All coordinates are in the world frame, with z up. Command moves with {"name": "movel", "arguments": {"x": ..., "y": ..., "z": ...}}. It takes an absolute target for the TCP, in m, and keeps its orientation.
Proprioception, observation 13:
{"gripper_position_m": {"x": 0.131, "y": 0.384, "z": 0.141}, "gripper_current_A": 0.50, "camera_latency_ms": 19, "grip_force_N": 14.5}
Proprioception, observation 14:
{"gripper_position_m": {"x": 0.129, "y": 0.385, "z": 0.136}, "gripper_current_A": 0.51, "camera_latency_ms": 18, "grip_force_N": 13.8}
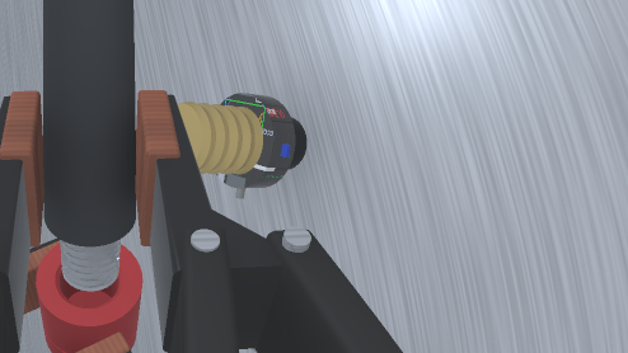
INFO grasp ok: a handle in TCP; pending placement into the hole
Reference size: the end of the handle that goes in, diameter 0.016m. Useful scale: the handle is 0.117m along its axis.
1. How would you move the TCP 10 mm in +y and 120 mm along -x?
{"name": "movel", "arguments": {"x": 0.009, "y": 0.395, "z": 0.136}}
